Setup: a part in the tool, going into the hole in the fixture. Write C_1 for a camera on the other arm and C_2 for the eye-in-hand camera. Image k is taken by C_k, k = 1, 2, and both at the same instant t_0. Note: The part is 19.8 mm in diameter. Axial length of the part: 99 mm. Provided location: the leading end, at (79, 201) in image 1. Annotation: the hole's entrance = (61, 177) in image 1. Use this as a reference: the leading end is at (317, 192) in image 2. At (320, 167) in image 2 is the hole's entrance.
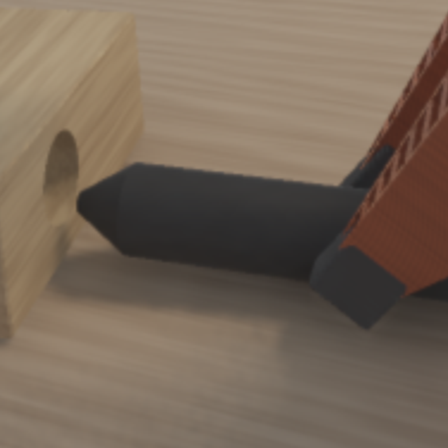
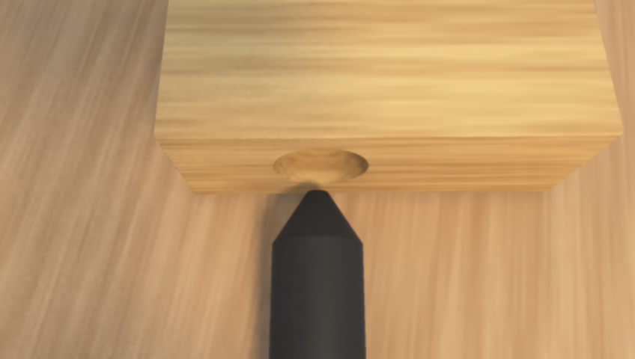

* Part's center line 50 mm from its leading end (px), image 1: (307, 231)

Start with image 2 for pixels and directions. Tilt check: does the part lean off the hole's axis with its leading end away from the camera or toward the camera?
Toward

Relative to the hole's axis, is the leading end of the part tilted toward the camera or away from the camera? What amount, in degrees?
Toward, 3°
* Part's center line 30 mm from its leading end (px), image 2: (317, 332)
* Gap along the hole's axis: 4 mm
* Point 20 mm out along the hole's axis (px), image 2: (321, 258)
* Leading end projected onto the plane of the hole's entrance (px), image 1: (62, 200)
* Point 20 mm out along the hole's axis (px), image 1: (149, 184)

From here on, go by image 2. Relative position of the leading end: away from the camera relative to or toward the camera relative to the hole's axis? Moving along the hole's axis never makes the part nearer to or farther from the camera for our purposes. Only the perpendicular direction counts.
Away

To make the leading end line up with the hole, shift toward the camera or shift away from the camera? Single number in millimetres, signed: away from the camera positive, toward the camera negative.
-5
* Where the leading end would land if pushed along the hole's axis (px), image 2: (317, 175)

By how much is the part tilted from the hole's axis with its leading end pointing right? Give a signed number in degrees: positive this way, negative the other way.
1

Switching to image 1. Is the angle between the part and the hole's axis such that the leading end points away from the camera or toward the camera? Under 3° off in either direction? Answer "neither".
neither
